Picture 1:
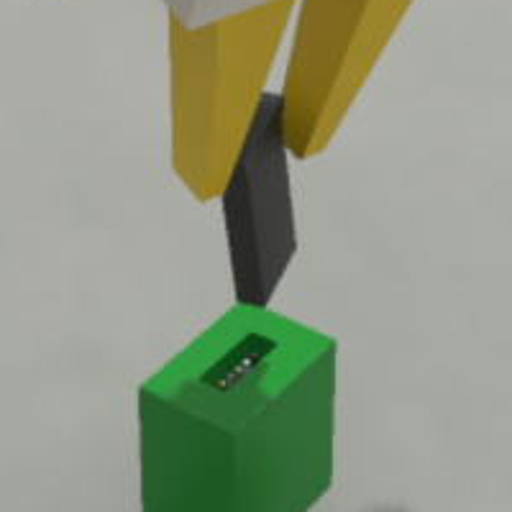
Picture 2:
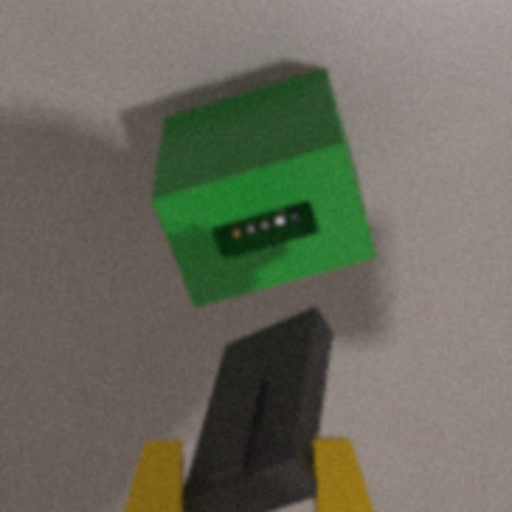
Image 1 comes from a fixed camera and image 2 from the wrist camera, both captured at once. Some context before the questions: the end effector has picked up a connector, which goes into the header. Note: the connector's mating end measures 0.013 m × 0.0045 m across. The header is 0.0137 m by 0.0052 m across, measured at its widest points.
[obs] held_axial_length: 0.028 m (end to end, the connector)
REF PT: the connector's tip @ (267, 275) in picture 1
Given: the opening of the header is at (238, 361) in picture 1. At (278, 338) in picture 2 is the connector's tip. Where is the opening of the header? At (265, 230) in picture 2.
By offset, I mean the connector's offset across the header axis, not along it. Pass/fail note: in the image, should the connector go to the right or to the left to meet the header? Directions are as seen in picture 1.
To the left
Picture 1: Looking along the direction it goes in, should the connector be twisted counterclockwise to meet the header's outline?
No.
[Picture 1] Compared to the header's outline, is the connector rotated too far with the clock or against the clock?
against
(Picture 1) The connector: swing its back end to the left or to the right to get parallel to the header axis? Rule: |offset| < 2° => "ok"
Right
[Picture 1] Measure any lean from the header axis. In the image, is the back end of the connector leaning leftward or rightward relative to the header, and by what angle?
Leftward, 6°
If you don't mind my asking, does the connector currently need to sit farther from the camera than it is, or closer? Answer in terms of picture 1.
farther
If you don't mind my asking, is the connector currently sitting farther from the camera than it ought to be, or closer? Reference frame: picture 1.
closer
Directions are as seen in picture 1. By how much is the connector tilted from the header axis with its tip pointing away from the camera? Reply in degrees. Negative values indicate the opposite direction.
7
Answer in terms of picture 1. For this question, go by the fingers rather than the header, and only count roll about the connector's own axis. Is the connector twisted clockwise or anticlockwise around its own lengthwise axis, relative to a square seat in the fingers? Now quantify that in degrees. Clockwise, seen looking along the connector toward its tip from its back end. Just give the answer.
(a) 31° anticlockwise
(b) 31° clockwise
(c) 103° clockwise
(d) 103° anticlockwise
a
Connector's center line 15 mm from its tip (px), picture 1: (257, 196)
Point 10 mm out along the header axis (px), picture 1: (238, 307)
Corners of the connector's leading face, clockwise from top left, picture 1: (269, 241), (298, 247), (265, 310), (235, 303)
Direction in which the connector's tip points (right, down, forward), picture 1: [0.09, 0.79, 0.61]
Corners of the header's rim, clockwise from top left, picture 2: (210, 227), (309, 198), (320, 232), (222, 260)
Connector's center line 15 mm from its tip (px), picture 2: (261, 417)
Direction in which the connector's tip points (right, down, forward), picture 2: [0.15, -0.52, 0.84]
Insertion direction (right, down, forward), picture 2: [0.00, -0.49, 0.87]
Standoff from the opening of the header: 18.3 mm
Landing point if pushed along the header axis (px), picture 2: (274, 264)
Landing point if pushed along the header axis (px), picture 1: (266, 375)
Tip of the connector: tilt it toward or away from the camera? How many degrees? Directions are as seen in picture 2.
Away, 2°
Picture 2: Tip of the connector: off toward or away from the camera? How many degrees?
Toward, 2°
